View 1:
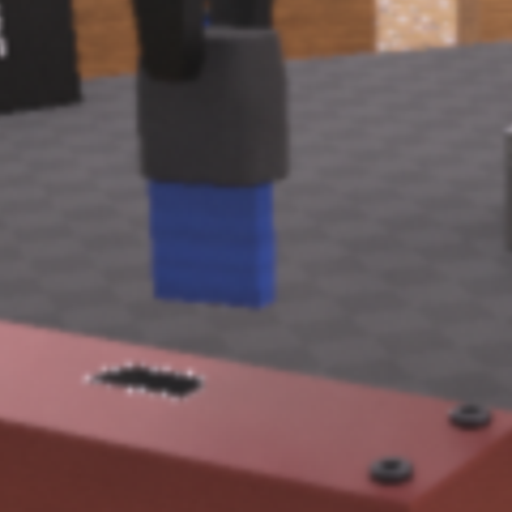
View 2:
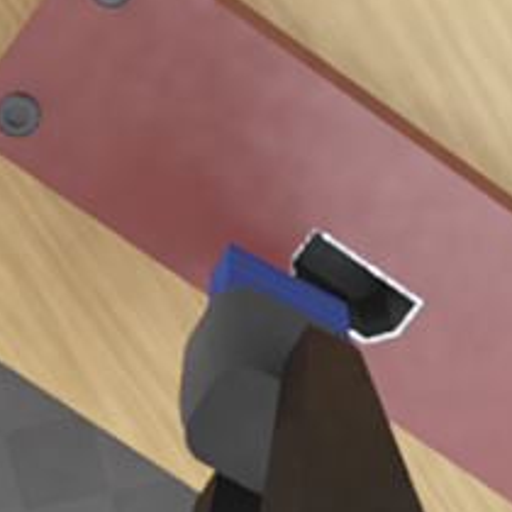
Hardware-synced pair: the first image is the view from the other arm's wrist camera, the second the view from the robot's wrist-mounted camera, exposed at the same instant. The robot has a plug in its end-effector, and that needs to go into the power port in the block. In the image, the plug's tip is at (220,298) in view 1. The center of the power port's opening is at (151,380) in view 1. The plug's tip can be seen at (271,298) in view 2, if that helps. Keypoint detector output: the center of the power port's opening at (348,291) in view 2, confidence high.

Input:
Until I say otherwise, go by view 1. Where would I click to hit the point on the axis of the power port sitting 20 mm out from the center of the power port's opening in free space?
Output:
(138,233)

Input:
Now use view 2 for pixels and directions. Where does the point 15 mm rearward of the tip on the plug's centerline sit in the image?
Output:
(272,355)

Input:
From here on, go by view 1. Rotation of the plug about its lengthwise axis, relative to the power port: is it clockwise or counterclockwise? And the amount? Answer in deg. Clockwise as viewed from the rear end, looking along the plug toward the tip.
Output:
6° counterclockwise

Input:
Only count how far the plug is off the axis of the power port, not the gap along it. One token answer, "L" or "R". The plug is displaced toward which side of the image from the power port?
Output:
R

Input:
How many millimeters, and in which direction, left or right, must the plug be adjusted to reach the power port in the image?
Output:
10 mm, left

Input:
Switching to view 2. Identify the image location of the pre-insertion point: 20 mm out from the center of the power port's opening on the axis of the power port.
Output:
(364,349)

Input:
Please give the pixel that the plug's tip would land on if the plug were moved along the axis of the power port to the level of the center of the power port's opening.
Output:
(268,266)

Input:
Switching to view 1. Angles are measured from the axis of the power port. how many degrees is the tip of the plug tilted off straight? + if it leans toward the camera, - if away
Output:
+5°

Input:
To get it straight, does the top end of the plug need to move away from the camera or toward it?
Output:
Toward

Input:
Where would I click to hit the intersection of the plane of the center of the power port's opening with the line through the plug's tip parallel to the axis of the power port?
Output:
(226,384)

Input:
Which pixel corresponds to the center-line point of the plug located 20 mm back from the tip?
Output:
(214,141)
